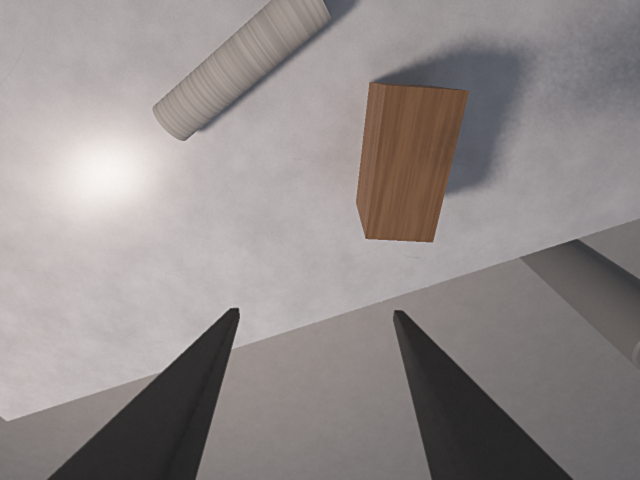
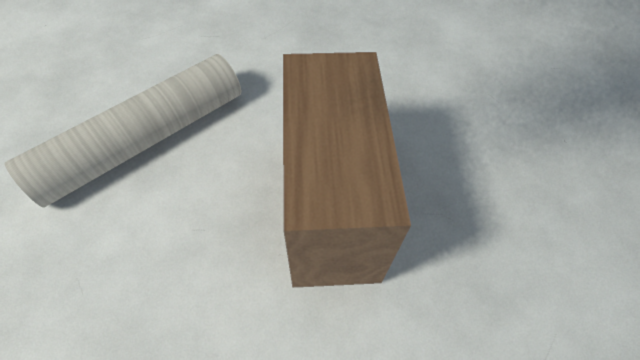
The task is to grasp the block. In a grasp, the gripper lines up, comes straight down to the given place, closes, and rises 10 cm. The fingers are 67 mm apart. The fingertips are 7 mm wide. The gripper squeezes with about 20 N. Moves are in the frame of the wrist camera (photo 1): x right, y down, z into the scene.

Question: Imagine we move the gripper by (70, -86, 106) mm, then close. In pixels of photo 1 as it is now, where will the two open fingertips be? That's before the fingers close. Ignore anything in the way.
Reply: (366, 168) and (455, 169)

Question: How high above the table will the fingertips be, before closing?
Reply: 76 mm

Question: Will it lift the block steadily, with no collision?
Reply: Yes.
